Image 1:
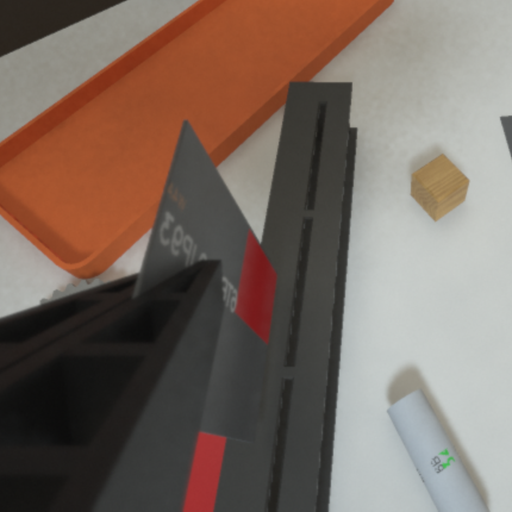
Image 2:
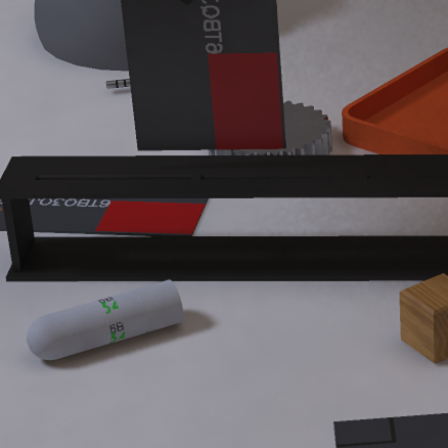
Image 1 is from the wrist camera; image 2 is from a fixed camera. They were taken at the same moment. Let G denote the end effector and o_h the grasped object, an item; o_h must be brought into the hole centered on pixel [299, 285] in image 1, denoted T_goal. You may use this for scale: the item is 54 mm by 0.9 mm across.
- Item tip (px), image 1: (265, 350)
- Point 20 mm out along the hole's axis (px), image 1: (289, 265)
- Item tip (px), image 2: (212, 149)
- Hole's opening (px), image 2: (279, 176)
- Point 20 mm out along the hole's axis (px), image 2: (276, 126)
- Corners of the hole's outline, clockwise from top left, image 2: (203, 175), (357, 174), (356, 177), (202, 178)
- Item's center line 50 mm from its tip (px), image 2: (200, 21)
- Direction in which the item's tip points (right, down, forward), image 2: [0.02, 0.87, 0.50]
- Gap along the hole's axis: 7.6 mm
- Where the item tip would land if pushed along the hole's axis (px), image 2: (213, 168)
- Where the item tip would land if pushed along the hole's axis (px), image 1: (271, 355)
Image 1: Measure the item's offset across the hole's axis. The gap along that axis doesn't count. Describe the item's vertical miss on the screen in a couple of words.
Too far down
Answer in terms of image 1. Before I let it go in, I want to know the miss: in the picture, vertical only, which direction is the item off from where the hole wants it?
Down
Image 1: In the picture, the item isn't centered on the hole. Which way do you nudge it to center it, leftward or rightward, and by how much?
Rightward, 7.2 mm
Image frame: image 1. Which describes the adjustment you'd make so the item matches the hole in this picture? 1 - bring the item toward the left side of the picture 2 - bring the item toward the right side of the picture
2
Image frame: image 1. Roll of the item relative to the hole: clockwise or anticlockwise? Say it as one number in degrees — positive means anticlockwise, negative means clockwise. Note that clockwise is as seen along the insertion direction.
+1
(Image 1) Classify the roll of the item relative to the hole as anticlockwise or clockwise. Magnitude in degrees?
Anticlockwise, 1°
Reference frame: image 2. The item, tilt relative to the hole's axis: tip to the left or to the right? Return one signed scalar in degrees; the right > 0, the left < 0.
0
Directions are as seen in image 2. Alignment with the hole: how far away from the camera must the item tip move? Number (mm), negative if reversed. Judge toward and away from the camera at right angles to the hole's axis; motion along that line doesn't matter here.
-10.5
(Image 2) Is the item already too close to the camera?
No
